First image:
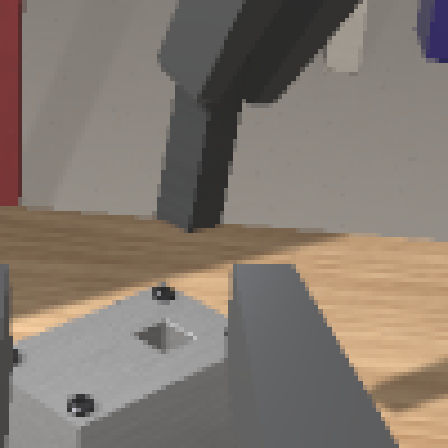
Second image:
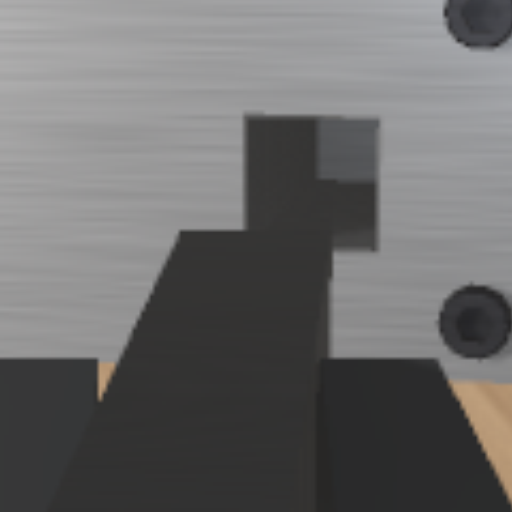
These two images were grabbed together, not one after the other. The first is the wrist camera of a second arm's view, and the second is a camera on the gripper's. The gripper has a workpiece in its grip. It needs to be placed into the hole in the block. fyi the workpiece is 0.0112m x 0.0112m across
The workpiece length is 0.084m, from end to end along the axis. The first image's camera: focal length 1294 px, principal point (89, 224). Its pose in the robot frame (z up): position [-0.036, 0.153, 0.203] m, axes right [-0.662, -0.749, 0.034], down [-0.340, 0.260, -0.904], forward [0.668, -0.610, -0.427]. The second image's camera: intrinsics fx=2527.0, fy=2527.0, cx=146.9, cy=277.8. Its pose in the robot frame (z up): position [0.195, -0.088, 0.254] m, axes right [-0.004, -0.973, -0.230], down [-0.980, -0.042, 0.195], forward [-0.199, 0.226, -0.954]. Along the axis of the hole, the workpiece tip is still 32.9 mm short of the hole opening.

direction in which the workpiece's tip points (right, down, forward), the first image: [-0.13, 0.93, 0.34]
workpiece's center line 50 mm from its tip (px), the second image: (205, 491)

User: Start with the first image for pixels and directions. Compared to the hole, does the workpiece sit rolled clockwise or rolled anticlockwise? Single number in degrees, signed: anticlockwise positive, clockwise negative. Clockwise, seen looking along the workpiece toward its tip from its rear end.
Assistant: 0.0
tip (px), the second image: (256, 304)
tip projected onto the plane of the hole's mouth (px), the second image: (327, 227)
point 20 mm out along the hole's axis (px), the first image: (169, 265)

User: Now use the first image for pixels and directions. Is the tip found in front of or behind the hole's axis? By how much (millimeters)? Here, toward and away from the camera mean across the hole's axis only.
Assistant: in front, 1.6 mm

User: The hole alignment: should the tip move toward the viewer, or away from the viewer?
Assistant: away
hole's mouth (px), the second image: (311, 184)

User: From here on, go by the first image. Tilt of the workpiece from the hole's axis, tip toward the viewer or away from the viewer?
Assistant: toward

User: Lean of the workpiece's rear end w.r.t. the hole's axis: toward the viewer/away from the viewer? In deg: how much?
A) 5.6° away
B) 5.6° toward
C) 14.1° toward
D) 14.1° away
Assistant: A
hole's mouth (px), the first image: (164, 336)
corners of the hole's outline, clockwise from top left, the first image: (132, 334), (164, 320), (196, 338), (164, 352)
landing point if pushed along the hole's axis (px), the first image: (179, 340)
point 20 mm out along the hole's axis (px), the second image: (269, 224)
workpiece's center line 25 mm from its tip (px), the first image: (204, 121)
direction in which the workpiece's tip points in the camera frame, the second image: [0.10, -0.20, 0.98]
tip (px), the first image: (187, 221)

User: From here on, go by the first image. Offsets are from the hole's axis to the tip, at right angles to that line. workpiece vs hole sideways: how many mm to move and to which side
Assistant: 3.7 mm, left

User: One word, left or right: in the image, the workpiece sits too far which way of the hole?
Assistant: right

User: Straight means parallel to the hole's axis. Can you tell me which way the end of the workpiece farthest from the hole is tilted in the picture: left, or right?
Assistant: Right

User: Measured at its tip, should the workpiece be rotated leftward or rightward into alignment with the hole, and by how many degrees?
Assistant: Rightward, 5.1°
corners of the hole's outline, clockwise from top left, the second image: (247, 116), (378, 120), (376, 251), (246, 246)
